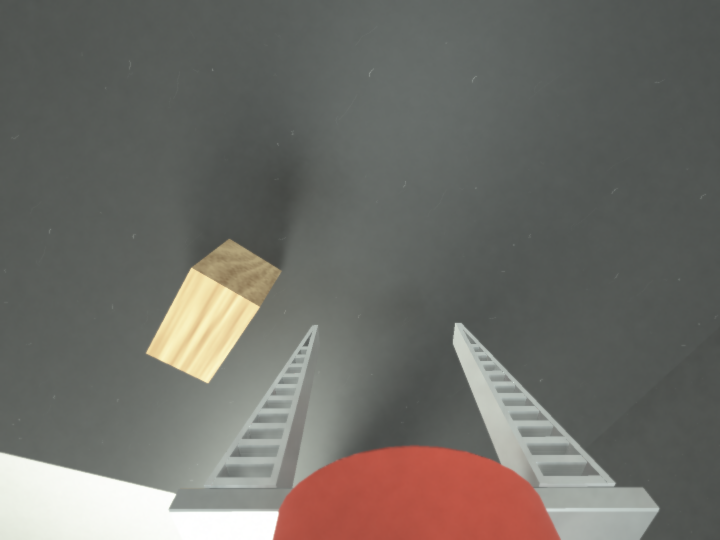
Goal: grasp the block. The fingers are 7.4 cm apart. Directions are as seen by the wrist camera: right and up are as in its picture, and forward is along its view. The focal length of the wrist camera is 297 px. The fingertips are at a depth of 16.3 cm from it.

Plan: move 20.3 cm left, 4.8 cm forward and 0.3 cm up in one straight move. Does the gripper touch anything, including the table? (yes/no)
yes

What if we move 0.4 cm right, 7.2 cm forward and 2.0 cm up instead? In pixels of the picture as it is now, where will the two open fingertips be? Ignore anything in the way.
[336, 290] and [430, 289]

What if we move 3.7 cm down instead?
[319, 401] and [453, 400]
